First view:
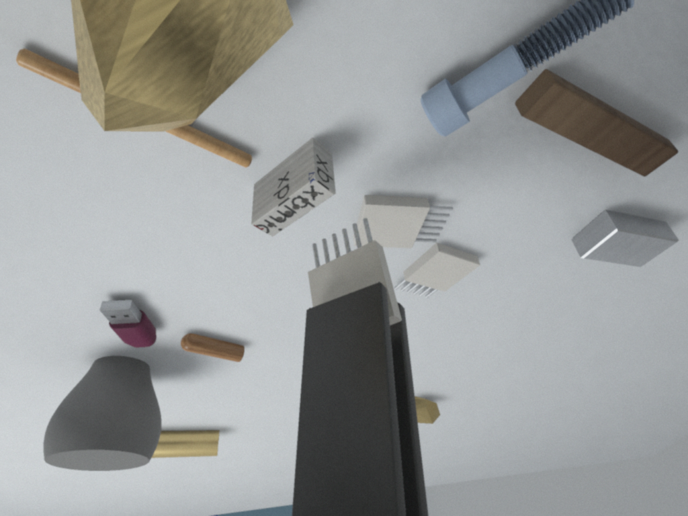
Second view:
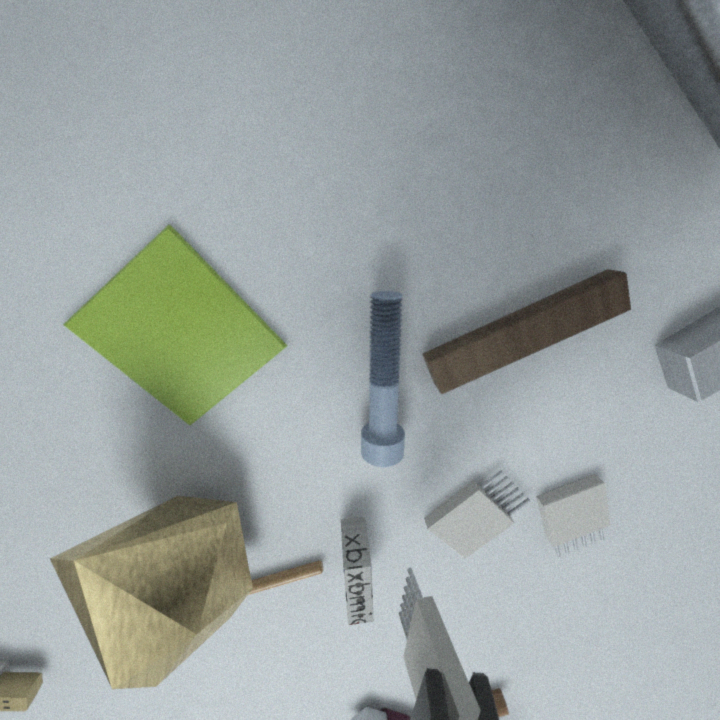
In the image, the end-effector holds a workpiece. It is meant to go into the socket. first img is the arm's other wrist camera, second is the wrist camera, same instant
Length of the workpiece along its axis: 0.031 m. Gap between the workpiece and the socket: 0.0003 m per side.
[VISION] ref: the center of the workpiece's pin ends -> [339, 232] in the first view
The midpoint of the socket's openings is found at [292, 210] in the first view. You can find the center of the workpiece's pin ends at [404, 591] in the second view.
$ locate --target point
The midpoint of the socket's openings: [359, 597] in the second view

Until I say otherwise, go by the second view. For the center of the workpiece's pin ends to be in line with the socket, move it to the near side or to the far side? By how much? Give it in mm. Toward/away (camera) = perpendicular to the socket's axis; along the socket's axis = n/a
4.6 mm to the far side

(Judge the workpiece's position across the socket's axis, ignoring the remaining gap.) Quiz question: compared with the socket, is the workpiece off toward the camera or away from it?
Toward it

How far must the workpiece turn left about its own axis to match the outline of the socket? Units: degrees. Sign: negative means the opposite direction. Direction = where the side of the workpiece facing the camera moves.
9

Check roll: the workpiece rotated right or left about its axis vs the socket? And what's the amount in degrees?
9° right

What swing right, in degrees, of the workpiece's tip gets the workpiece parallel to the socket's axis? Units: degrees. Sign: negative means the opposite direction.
7

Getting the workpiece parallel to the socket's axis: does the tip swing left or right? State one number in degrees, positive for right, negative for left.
7
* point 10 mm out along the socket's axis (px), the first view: [292, 237]
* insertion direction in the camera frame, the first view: [-0.08, -0.80, 0.59]
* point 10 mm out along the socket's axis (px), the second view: [363, 635]
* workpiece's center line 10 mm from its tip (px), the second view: [418, 630]
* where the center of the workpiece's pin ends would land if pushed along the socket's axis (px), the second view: [401, 578]
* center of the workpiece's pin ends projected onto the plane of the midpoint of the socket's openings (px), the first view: [338, 222]

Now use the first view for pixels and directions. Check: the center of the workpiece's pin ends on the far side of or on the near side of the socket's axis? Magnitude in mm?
5.9 mm to the far side
